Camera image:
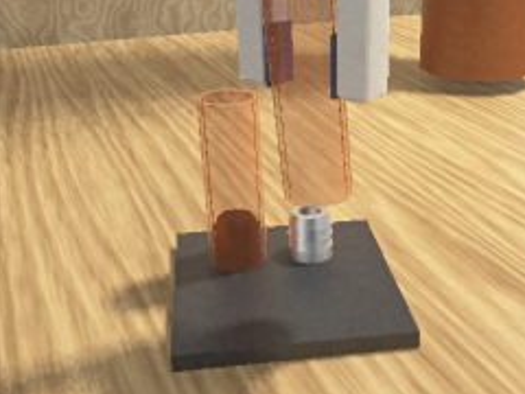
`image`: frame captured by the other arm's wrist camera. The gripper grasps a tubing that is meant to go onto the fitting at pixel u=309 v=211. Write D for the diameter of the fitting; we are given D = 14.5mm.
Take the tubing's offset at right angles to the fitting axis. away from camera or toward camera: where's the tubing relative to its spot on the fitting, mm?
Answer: toward camera, 38.6 mm

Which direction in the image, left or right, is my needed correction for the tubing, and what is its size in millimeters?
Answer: Left, 2.6 mm

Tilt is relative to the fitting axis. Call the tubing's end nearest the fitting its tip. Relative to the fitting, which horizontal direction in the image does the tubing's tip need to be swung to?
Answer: Left

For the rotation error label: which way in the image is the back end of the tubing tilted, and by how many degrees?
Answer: Left, 4°
